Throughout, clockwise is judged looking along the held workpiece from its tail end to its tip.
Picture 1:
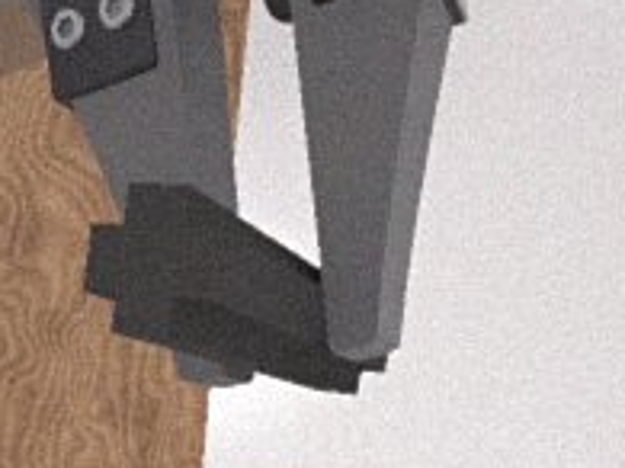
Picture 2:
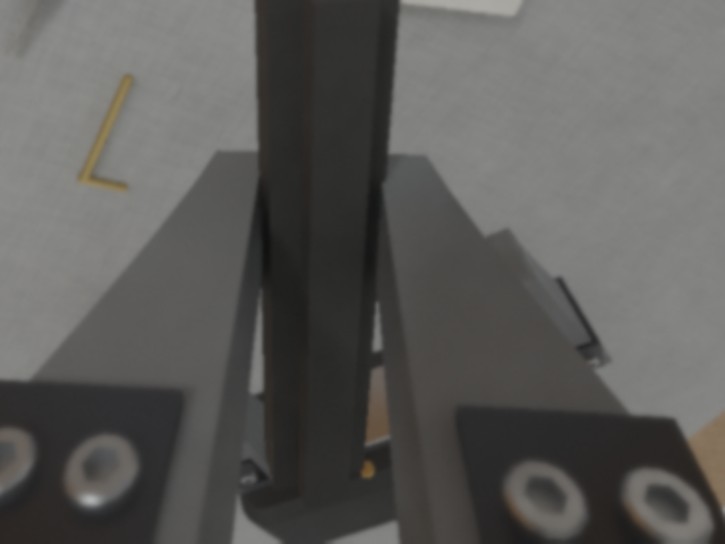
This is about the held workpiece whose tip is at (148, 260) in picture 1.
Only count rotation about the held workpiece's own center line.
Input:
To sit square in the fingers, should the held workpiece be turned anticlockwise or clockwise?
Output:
Clockwise
